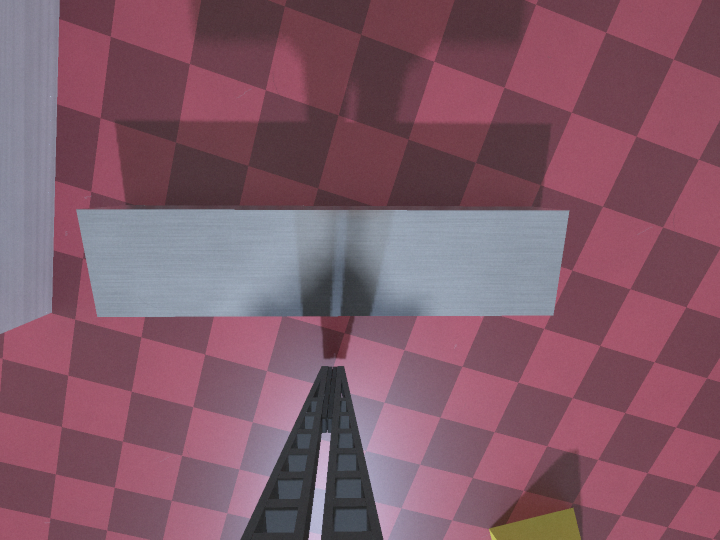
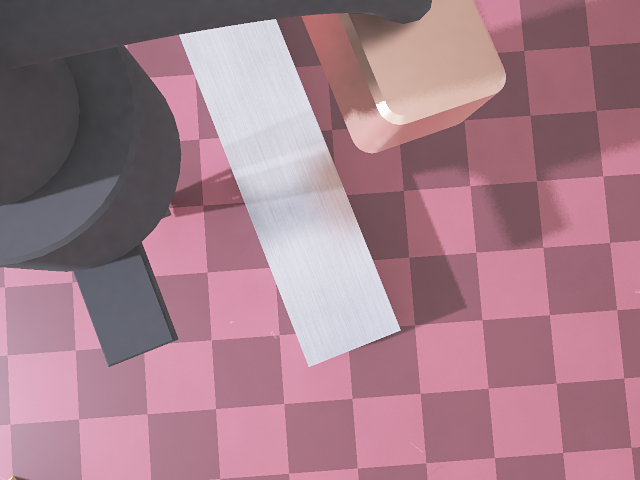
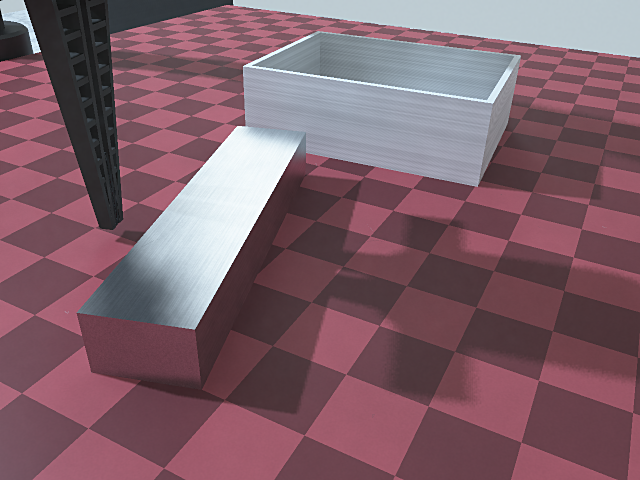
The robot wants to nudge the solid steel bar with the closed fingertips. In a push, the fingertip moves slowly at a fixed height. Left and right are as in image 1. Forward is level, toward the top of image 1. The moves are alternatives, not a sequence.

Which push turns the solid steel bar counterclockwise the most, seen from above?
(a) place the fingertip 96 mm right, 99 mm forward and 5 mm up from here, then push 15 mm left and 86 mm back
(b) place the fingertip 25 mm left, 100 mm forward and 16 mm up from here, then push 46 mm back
(b)

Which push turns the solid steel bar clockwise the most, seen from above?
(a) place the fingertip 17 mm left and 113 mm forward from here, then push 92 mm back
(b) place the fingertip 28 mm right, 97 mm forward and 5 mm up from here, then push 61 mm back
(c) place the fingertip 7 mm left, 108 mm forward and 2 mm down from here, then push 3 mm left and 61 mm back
(b)

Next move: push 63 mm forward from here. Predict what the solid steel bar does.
It slides along with almost no turn.

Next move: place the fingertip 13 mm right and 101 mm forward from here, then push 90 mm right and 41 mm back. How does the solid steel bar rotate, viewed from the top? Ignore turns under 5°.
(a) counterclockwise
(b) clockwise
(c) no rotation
b

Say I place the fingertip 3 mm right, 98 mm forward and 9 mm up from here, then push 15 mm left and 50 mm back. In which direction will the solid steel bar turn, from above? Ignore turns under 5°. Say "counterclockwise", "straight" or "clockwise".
counterclockwise

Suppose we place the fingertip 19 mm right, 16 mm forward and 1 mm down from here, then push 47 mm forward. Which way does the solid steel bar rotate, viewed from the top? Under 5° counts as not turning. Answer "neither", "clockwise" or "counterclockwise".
counterclockwise
